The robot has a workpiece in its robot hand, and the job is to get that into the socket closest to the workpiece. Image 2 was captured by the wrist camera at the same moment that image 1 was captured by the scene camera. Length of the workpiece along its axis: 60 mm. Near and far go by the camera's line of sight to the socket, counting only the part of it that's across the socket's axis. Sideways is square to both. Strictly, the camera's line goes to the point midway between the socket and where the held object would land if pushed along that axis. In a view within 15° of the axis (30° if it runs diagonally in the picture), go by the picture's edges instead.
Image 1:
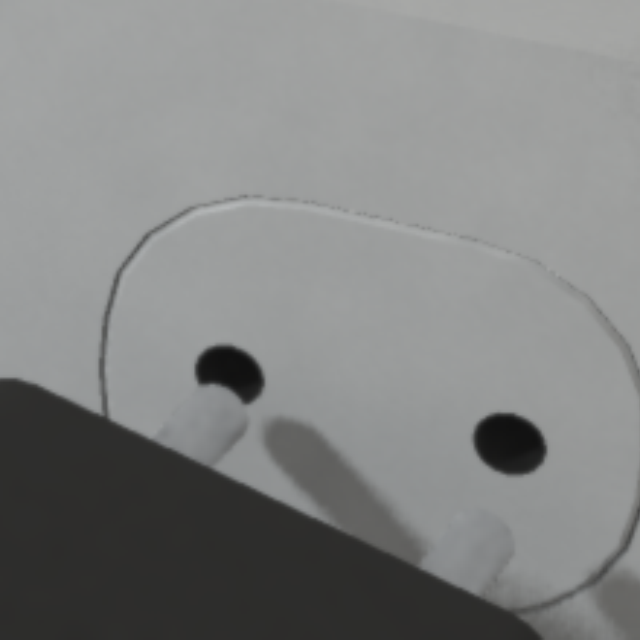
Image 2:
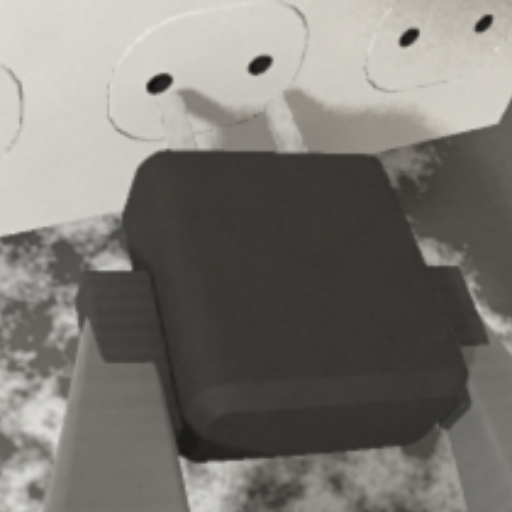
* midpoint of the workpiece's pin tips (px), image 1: [350, 472]
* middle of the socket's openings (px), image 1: [367, 409]
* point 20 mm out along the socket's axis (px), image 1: [302, 574]
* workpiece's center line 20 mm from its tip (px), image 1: [233, 612]
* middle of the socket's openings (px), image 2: [210, 74]
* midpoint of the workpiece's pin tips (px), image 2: [222, 103]
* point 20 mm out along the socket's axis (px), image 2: [261, 163]
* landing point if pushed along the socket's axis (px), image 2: [210, 81]
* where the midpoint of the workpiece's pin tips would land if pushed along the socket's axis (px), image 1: [366, 430]
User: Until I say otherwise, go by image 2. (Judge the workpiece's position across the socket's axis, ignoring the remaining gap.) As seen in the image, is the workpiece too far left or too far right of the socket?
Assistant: Too far left
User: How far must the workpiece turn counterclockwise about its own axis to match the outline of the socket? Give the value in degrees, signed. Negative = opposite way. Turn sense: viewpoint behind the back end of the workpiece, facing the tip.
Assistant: 7.1
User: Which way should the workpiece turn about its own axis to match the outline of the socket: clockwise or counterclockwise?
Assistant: counterclockwise
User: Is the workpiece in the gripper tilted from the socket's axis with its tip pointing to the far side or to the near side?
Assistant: far side
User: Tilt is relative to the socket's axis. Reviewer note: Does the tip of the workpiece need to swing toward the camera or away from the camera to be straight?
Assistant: The tip needs to swing 7.7° toward the camera.
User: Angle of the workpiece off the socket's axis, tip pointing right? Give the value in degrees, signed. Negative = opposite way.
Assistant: 6.6
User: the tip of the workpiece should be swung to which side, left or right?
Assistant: left
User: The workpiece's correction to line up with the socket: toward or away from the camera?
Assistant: Toward
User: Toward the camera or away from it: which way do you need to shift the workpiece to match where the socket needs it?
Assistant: Toward
